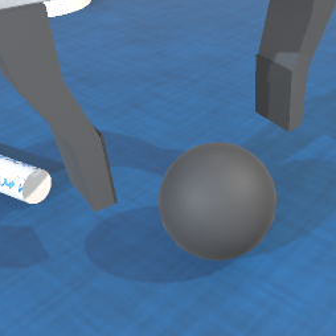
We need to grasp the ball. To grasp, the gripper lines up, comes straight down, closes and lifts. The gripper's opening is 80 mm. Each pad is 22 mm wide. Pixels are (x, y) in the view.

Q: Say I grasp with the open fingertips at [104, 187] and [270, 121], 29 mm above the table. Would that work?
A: No.
